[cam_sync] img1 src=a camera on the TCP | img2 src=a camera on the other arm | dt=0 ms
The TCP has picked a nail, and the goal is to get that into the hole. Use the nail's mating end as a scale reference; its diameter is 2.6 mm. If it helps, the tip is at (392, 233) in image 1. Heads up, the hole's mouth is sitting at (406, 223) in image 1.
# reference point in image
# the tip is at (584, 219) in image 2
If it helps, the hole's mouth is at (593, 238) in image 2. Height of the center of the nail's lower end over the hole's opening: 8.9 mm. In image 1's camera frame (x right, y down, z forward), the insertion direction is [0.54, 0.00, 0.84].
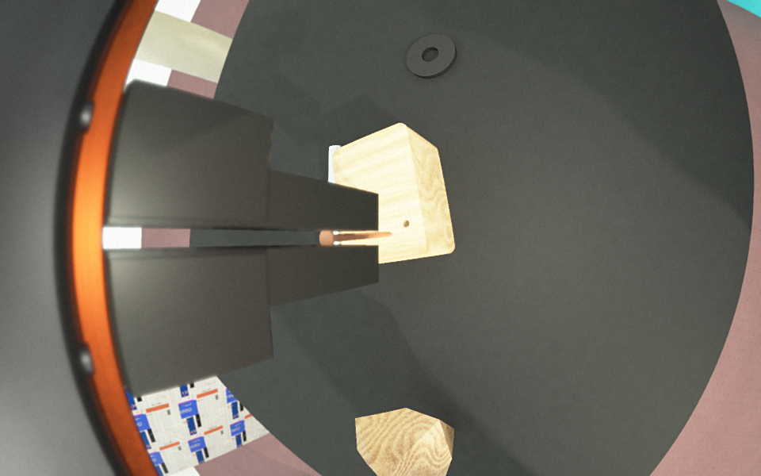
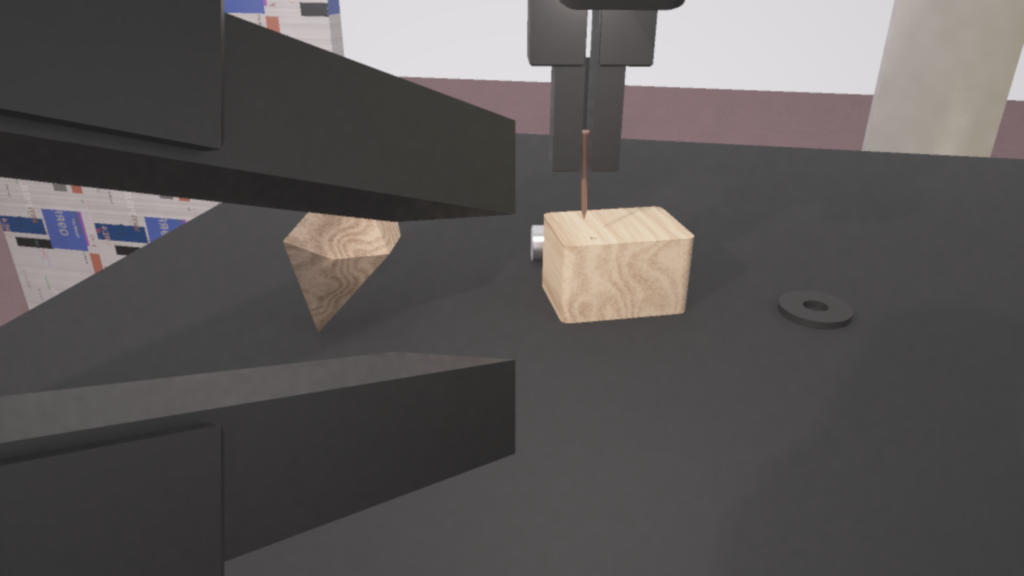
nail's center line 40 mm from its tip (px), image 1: (331, 238)
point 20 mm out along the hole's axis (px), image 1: (382, 221)
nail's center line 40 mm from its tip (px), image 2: (584, 136)
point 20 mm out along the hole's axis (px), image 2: (595, 198)
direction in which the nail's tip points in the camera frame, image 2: [0.04, 0.90, 0.44]
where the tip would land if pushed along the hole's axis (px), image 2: (583, 236)
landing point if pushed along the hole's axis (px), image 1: (402, 234)
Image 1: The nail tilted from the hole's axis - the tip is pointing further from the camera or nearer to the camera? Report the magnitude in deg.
further, 1°
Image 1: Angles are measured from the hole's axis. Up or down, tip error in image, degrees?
Up 3°
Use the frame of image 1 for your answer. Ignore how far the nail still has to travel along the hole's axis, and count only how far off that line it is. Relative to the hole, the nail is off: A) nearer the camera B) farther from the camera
B
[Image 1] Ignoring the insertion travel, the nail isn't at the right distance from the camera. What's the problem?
It's too far from the camera.
